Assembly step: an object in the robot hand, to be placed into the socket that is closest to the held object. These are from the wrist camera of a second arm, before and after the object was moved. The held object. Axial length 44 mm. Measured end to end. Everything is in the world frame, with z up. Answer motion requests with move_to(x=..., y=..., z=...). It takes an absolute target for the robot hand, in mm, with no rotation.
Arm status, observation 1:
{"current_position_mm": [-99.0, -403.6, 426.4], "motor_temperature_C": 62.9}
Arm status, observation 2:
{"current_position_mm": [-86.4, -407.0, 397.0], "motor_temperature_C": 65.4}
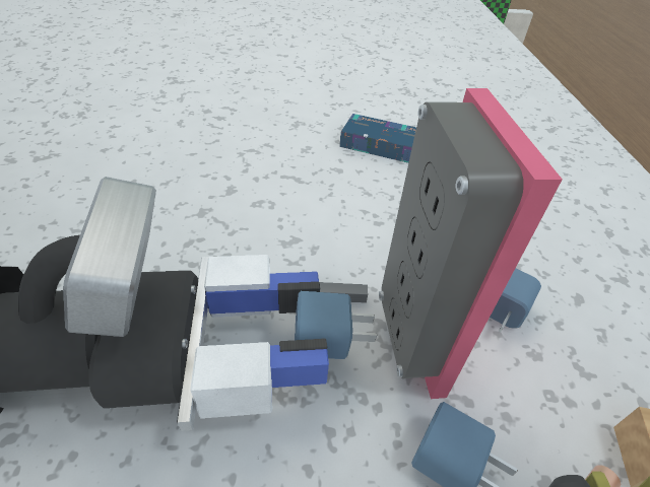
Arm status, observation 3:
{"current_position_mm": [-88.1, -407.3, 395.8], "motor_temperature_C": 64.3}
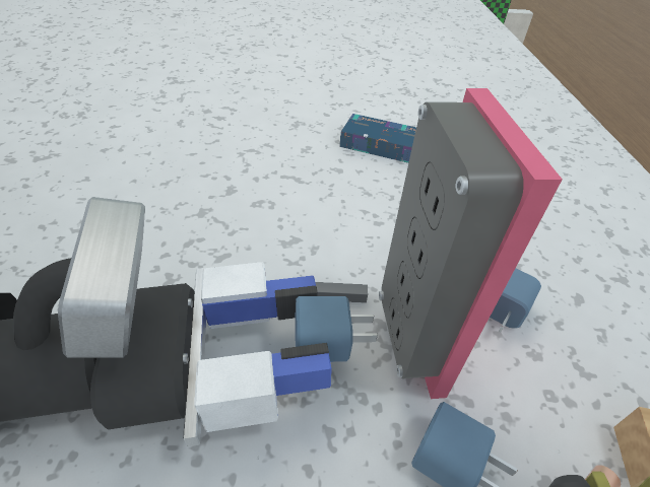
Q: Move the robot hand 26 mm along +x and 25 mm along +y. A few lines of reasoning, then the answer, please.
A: Now at [-88.1, -407.3, 395.8]
Move by [26.0, 25.0, 0.0]
x: -88.1 + 26.0 = -62.1
y: -407.3 + 25.0 = -382.3
z: 395.8 + 0.0 = 395.8
Answer: move_to(x=-62.1, y=-382.3, z=395.8)
